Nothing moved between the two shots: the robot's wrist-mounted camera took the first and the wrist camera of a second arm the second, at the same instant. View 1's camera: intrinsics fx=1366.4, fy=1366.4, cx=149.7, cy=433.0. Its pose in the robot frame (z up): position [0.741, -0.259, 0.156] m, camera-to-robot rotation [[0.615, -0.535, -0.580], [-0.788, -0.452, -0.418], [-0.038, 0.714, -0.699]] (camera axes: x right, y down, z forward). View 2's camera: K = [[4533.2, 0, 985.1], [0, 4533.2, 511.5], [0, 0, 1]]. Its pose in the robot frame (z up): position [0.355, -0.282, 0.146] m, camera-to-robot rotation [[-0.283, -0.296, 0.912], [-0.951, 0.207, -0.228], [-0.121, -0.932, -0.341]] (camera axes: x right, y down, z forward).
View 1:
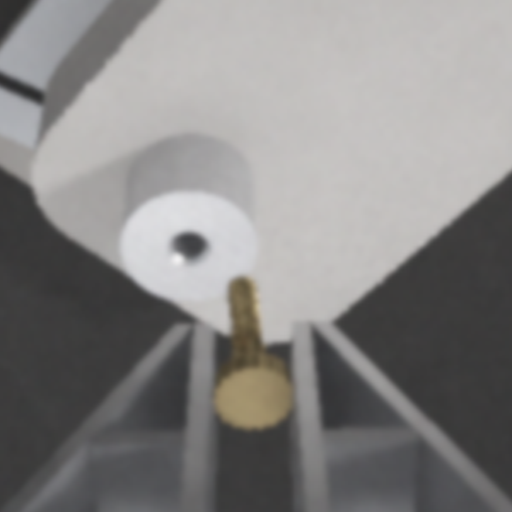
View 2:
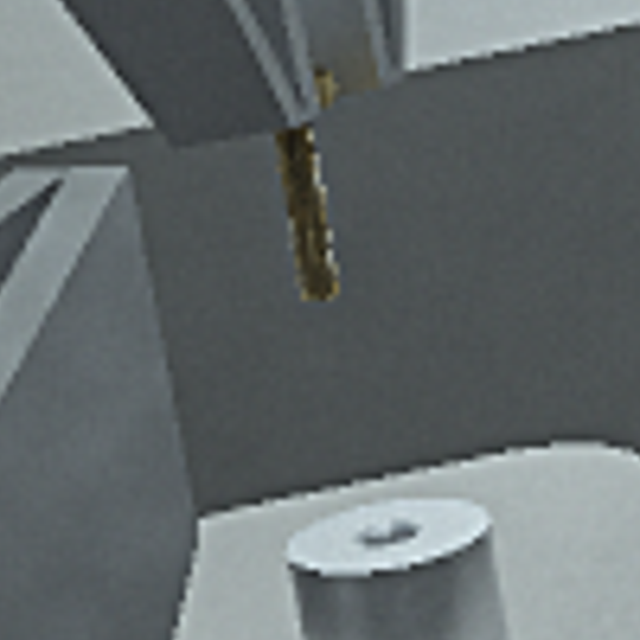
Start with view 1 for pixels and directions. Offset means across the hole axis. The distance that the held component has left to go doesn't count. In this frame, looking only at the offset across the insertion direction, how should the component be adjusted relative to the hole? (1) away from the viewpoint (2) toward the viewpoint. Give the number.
1

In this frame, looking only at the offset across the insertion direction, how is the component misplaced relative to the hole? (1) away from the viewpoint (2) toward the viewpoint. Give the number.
2

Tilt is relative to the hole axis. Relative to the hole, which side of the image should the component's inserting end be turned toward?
Right

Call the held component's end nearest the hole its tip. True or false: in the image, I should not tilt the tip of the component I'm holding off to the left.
True

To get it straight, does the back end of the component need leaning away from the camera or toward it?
Away from the camera

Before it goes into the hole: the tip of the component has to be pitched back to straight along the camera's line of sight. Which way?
Toward the lens

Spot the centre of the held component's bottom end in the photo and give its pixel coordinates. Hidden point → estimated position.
[241, 286]

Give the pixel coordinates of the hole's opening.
[189, 248]

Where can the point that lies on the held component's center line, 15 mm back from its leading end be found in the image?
[253, 388]

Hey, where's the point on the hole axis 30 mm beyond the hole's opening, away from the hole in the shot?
[183, 447]

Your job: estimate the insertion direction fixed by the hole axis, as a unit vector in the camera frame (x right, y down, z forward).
[0.04, -0.71, 0.70]

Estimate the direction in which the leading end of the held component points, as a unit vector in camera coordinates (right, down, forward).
[-0.02, -0.68, 0.73]

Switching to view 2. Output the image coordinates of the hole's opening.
[387, 534]

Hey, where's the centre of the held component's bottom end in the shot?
[320, 297]

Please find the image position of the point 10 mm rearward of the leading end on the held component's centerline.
[297, 164]

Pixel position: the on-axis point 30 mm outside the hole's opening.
[317, 139]

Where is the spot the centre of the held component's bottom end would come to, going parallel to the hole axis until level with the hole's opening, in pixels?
[357, 498]

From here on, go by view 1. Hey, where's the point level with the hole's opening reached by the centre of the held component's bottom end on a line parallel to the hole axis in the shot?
[240, 189]

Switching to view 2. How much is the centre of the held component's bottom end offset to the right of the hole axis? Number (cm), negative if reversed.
-0.17

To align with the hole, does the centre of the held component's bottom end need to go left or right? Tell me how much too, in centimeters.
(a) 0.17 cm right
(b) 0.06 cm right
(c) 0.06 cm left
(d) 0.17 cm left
a

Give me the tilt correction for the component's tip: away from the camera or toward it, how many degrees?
Away from the camera, 4.4°
